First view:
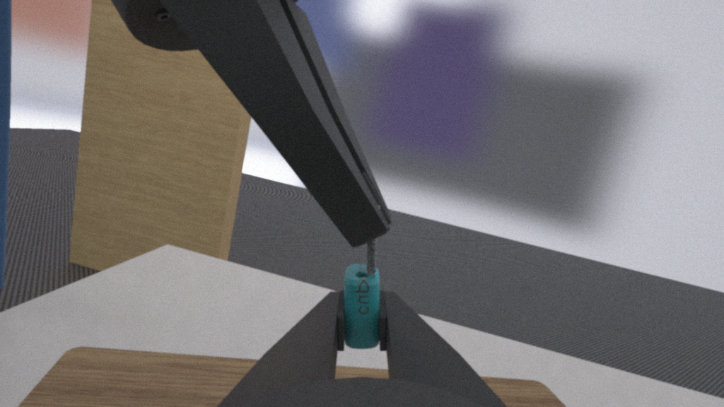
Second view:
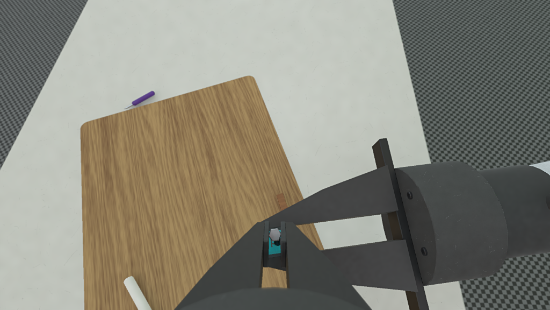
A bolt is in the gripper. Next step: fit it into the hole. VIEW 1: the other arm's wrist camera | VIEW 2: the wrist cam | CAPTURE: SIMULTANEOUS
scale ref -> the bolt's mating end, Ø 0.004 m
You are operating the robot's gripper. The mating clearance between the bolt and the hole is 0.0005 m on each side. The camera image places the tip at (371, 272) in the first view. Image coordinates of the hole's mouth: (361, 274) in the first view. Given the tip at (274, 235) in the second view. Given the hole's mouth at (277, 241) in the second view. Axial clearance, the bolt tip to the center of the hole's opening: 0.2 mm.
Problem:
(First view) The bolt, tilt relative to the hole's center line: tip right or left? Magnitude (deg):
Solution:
0 degrees
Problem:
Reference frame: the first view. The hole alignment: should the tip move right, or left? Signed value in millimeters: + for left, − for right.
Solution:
4
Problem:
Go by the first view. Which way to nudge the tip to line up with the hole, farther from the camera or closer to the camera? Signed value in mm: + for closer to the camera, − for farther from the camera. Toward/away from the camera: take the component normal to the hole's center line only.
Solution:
1
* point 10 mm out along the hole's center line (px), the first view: (361, 250)
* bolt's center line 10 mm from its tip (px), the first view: (371, 248)
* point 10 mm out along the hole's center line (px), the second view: (278, 241)
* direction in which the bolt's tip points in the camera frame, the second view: [0.00, 0.28, 0.96]
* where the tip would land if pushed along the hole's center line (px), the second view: (274, 235)
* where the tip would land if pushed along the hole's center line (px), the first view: (371, 273)
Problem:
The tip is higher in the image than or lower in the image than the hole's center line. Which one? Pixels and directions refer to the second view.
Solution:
higher
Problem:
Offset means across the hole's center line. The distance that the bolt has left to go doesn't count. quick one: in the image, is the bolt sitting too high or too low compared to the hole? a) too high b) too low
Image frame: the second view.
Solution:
a
